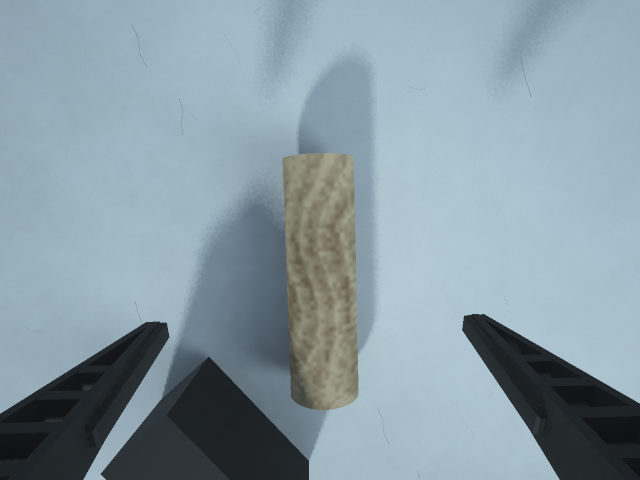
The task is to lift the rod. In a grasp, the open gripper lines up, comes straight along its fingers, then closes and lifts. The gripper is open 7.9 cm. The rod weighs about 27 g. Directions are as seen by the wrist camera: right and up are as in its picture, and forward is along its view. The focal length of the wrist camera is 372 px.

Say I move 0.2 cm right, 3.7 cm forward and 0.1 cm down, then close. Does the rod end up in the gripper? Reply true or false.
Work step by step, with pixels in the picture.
Open fingertips: (215, 308) and (429, 303)
Their height above the table: 1.4 cm
Way in: clear.
The fingers overlap it by 1.3 cm from their tips.
Width at the pads: 2.5 cm
Once gripped, the pads press on it about 5° from head-on.
Weight: about 27 g
Center of mass: (321, 278)
The pads can hold that.
Answer: true

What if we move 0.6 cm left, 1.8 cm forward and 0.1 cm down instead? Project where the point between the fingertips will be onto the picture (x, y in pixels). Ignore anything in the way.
(299, 317)

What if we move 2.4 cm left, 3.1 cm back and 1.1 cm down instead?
(184, 421)

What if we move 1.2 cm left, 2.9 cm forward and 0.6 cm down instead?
(284, 324)

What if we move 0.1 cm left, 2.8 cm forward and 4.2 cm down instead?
(312, 430)

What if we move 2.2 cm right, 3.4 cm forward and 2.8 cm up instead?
(379, 225)

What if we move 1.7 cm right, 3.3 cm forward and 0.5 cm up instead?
(364, 291)

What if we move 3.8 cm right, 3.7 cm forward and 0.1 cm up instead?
(421, 299)
